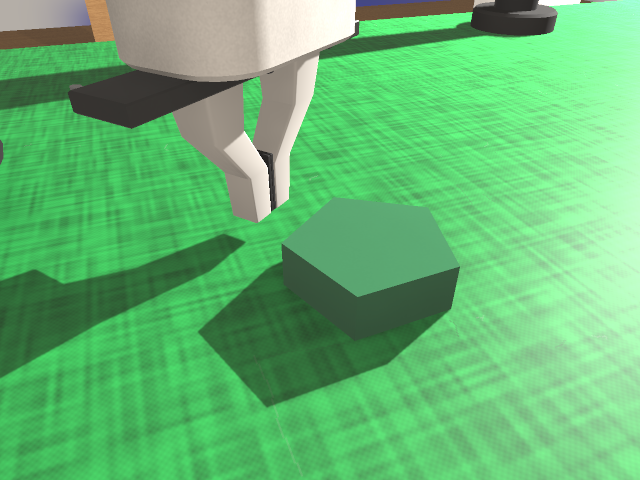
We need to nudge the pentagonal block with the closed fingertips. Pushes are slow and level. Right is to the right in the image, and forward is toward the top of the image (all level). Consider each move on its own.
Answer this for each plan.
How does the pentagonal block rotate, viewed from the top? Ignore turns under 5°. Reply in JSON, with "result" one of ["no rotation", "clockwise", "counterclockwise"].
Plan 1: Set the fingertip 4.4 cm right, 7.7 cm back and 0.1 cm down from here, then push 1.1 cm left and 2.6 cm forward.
{"result": "clockwise"}
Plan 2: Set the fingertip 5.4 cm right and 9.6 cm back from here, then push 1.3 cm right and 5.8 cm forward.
{"result": "counterclockwise"}
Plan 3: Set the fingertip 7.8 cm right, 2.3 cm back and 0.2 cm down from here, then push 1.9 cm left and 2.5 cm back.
{"result": "clockwise"}
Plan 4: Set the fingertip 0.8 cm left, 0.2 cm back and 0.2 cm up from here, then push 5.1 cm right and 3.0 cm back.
{"result": "no rotation"}
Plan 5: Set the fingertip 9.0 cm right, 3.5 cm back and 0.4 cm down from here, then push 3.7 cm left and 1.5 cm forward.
{"result": "counterclockwise"}
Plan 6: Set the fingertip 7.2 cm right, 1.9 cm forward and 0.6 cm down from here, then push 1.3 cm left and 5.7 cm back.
{"result": "clockwise"}
